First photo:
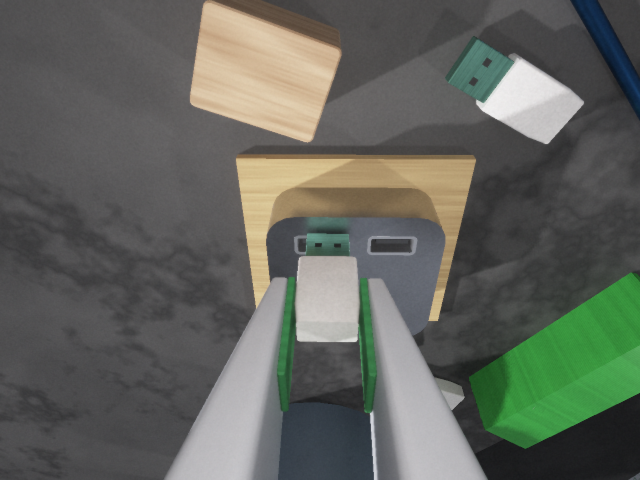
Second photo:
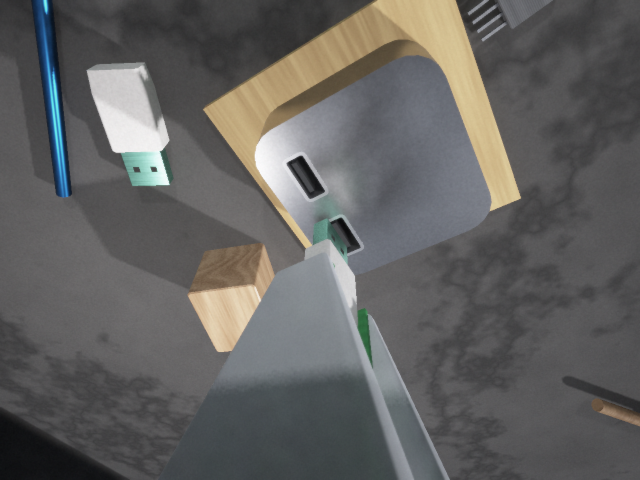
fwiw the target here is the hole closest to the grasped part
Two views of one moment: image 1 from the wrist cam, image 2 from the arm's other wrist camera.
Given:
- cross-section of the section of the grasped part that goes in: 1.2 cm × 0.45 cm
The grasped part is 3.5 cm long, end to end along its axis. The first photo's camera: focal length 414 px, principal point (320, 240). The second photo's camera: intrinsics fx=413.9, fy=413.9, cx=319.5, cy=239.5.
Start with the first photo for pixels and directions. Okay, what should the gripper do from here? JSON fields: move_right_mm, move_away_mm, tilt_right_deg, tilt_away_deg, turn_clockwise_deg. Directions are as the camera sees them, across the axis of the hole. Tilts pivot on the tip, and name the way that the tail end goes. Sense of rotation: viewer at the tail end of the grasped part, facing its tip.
{"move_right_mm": -2.7, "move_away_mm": 3.1, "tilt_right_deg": 0, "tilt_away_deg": 0, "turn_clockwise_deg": 0}
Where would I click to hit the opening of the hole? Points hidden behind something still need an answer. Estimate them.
(318, 245)
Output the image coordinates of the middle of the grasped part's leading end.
(327, 239)
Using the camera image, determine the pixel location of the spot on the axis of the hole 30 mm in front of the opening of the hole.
(315, 320)
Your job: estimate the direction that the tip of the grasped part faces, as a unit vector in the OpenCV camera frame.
[0.02, -0.59, 0.80]
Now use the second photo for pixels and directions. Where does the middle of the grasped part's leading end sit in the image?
(330, 235)
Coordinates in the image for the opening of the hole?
(344, 235)
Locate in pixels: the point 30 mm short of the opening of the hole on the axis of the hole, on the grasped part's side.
(347, 310)
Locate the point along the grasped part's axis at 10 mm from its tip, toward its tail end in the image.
(330, 257)
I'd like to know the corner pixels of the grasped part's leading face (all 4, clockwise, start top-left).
(313, 223), (327, 217), (347, 247), (333, 253)
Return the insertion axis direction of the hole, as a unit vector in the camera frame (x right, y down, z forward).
[0.02, -0.59, 0.80]
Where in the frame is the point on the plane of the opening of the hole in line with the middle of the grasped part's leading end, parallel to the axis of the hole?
(330, 233)
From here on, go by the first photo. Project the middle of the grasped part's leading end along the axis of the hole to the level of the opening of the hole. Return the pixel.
(327, 237)
